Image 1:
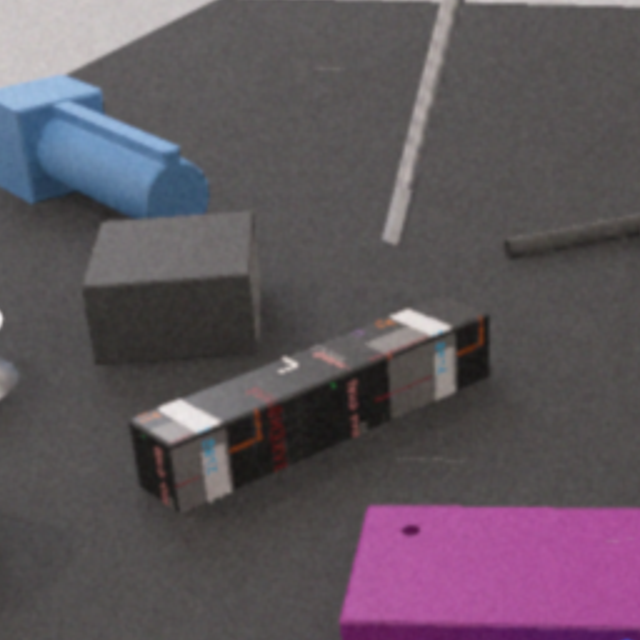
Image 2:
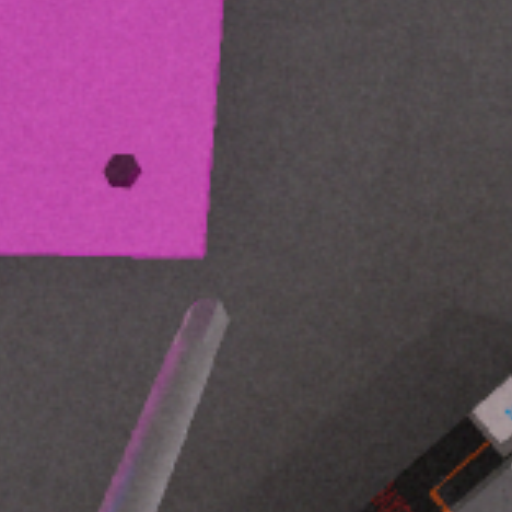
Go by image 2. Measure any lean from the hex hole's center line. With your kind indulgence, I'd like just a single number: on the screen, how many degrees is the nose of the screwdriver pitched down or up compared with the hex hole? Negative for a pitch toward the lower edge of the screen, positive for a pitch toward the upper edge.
+7°
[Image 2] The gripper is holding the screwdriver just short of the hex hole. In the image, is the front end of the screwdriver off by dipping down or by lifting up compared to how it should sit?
up
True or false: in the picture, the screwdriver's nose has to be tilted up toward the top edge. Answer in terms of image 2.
False
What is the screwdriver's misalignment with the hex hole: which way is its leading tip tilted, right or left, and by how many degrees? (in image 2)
Right, 16 degrees
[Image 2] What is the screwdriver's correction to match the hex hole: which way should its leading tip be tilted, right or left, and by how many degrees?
Left, 16 degrees
